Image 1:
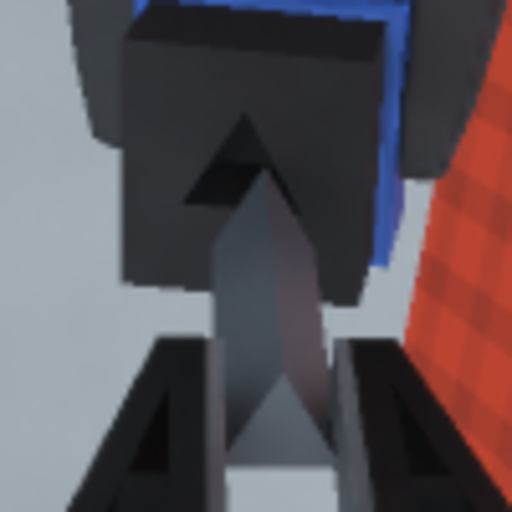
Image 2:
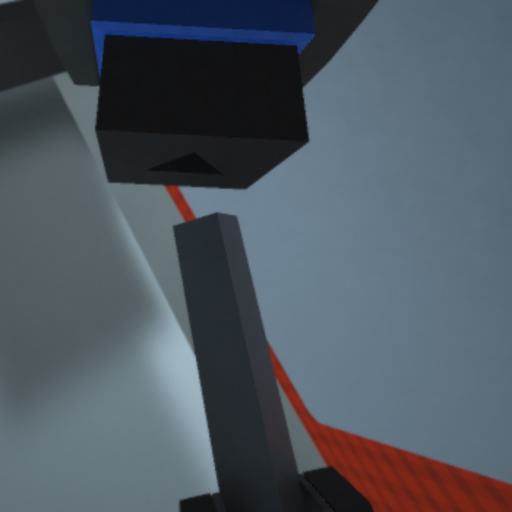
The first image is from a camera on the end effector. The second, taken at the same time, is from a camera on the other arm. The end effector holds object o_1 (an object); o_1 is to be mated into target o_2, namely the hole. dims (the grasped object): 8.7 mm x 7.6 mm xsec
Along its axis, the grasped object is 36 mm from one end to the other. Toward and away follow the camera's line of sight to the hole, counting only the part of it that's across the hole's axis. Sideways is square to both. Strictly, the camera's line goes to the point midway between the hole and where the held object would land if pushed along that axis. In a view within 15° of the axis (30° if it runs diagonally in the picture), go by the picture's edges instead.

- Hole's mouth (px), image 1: (242, 177)
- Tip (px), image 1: (263, 221)
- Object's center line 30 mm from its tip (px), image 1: (277, 395)
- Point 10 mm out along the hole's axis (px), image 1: (221, 223)
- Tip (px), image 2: (208, 218)
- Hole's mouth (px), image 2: (187, 166)
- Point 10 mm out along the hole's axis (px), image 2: (186, 248)
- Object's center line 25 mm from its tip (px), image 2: (261, 468)
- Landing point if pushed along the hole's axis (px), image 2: (207, 170)
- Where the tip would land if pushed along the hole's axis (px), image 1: (275, 193)

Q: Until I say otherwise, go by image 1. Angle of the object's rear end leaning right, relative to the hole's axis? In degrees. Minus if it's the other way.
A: 11

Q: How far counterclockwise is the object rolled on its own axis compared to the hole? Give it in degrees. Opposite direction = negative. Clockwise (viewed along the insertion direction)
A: 0

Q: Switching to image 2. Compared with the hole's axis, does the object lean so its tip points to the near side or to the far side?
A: Near side

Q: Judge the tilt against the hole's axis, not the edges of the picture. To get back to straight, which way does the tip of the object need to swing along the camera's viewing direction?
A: Away from the camera
